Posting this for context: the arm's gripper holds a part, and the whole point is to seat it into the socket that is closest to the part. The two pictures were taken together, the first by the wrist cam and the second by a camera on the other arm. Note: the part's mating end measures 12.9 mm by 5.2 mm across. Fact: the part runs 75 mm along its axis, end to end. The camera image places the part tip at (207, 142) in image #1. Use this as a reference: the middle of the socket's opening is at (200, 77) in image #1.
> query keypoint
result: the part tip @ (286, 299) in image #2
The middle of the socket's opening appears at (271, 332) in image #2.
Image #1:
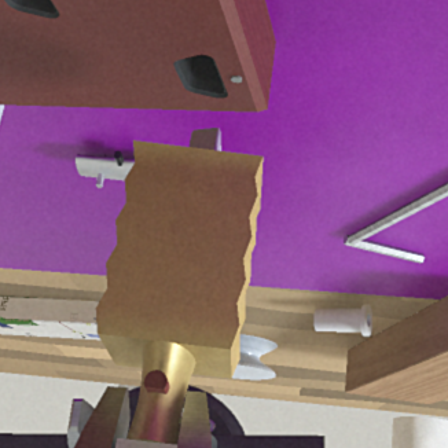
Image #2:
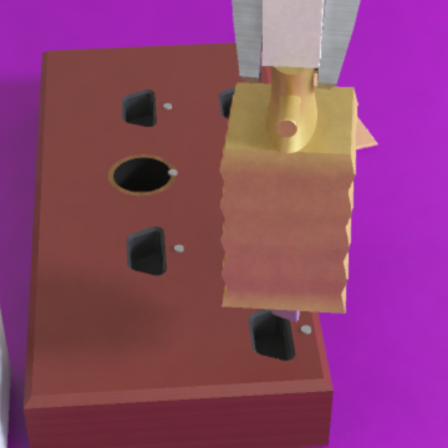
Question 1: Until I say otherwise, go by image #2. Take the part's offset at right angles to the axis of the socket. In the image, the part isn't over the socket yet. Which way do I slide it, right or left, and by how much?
Left, 2.6 mm
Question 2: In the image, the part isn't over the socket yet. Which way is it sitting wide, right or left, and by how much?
Right, 2.6 mm
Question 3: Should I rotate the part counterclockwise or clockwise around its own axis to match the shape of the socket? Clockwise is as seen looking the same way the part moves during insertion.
Counterclockwise
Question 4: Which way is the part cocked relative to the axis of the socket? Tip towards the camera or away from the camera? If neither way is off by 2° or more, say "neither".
Towards
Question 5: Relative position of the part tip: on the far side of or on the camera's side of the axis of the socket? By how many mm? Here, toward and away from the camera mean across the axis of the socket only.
3.1 mm to the camera's side
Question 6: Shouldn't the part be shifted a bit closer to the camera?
No
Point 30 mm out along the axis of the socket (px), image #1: (175, 230)
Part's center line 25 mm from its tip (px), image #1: (184, 273)
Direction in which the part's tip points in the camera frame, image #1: [0.10, -0.88, 0.46]
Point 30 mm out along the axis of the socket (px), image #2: (275, 211)
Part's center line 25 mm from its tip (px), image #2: (289, 188)
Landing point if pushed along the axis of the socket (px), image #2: (284, 344)
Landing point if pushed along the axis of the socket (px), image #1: (215, 86)
